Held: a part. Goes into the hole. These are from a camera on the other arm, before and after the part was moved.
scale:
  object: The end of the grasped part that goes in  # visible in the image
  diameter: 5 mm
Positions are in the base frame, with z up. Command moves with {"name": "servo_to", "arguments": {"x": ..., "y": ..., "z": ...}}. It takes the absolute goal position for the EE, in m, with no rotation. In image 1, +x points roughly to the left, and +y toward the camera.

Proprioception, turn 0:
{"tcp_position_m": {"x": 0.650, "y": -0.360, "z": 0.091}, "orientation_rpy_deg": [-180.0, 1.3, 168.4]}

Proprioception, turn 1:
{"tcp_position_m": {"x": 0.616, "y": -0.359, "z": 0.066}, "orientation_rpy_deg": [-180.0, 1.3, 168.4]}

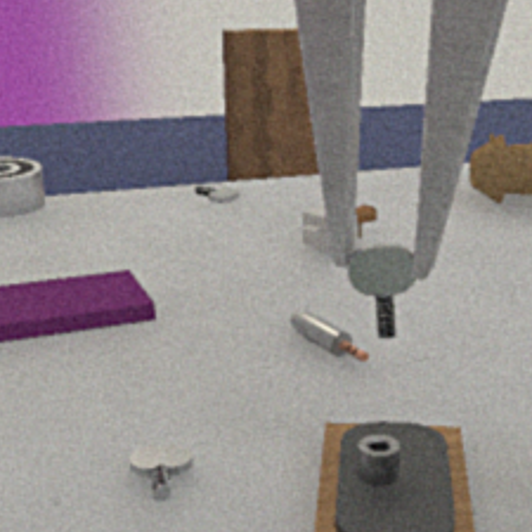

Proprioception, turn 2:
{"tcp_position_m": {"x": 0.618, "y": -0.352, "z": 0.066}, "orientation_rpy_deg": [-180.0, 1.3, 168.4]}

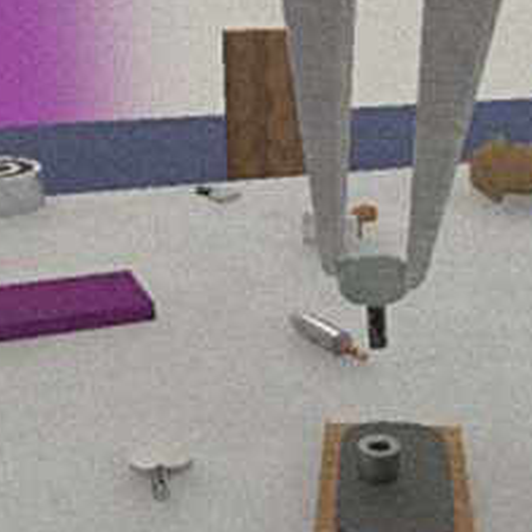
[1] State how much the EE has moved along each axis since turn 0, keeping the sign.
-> {"x": -0.032, "y": 0.008, "z": -0.025}
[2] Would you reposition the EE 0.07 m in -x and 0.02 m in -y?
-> {"name": "servo_to", "arguments": {"x": 0.548, "y": -0.372, "z": 0.066}}
